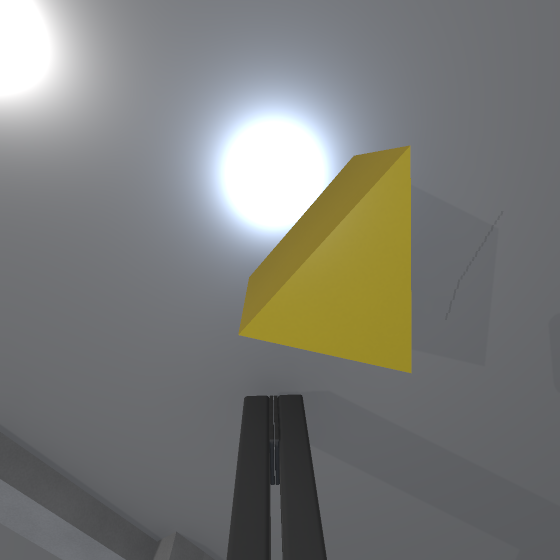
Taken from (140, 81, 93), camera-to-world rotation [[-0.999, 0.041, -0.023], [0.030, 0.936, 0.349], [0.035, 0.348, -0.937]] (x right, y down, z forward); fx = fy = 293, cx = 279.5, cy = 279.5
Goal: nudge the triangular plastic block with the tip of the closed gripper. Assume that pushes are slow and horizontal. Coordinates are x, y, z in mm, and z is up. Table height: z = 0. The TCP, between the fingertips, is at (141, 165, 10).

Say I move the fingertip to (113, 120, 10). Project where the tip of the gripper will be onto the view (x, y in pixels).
(359, 302)

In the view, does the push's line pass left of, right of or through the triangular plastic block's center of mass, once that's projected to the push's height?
Right of it

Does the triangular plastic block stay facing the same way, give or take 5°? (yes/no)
no

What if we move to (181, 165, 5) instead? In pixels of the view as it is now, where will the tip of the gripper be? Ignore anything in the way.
(170, 409)
